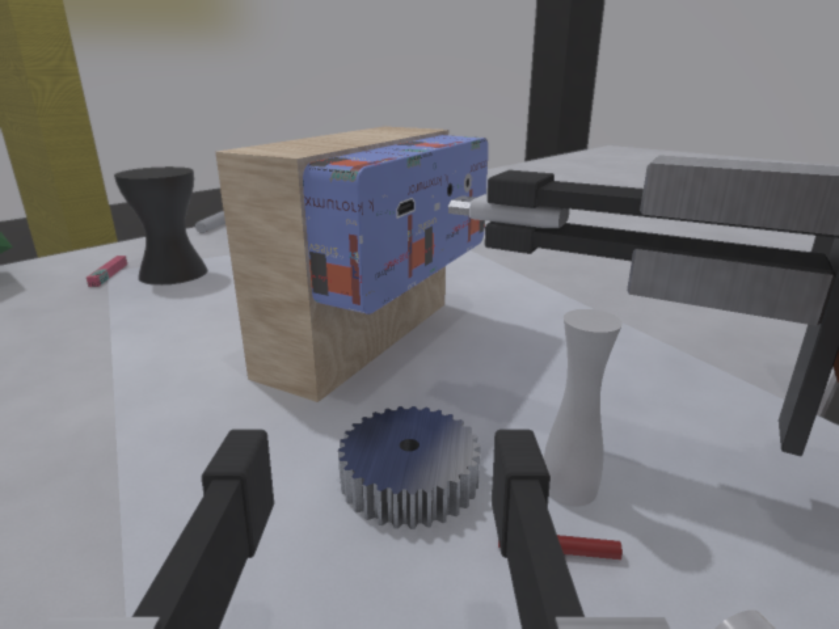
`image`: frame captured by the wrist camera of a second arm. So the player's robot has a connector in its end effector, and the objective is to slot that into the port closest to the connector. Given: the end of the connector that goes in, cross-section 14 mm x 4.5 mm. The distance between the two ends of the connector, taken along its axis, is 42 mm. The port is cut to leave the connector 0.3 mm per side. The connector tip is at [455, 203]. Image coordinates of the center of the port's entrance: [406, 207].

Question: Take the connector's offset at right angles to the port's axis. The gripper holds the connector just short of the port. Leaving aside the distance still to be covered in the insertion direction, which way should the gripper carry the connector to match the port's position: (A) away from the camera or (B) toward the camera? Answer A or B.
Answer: A

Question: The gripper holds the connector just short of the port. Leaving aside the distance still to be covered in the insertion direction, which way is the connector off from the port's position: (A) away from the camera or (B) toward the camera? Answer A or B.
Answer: B

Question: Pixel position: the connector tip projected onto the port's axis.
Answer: [466, 214]

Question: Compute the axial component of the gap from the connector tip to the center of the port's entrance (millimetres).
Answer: 28.0 mm

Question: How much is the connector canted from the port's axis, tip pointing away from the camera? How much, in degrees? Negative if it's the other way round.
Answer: 0

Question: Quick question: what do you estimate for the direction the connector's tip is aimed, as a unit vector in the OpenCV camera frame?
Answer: [-0.88, -0.19, 0.44]

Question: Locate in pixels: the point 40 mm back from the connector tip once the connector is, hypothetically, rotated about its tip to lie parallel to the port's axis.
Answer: [558, 215]

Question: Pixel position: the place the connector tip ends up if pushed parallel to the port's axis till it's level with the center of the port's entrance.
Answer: [393, 196]

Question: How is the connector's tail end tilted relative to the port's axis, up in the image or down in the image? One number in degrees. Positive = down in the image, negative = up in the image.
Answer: 0
